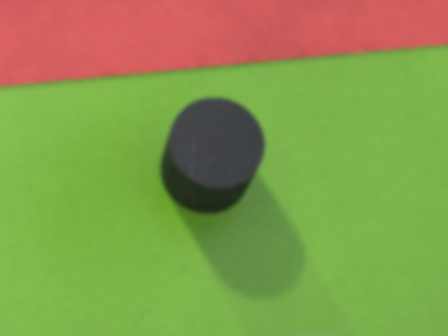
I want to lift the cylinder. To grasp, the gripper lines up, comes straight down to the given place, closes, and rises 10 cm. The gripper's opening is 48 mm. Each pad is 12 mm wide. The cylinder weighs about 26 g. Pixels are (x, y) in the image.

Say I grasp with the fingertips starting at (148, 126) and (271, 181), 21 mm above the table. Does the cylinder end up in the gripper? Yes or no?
Yes
